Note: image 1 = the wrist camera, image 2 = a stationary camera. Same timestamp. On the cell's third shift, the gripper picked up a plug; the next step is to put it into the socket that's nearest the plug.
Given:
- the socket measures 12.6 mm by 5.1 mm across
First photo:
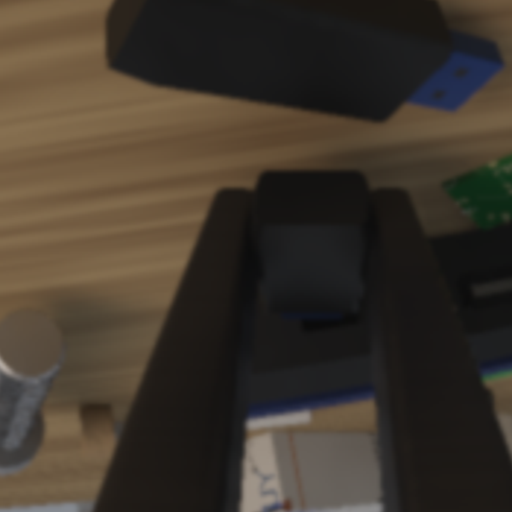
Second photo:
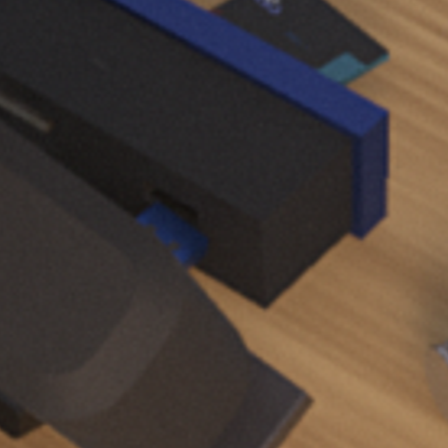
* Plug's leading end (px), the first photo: (311, 308)
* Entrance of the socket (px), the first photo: (332, 315)
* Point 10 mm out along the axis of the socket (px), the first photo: (333, 298)
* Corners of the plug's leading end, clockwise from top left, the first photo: (282, 297), (341, 297), (342, 318), (281, 318)
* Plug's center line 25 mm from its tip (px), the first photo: (311, 264)
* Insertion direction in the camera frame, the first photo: [-0.01, 0.50, 0.86]
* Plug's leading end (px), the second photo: (182, 227)
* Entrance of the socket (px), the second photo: (171, 205)
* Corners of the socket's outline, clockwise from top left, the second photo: (142, 178), (197, 211), (199, 231), (144, 199)
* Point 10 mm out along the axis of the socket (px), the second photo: (133, 238)
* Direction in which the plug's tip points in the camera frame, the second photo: [0.59, -0.61, 0.52]
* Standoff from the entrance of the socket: 1.7 mm
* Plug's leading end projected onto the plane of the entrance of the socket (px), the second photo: (188, 221)
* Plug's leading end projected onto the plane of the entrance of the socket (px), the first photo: (311, 310)

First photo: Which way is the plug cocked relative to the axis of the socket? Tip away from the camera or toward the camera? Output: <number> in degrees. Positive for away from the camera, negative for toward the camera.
2

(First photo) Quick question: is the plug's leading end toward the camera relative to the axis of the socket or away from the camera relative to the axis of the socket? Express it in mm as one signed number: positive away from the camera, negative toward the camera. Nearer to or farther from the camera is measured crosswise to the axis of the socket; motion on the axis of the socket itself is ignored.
0.8
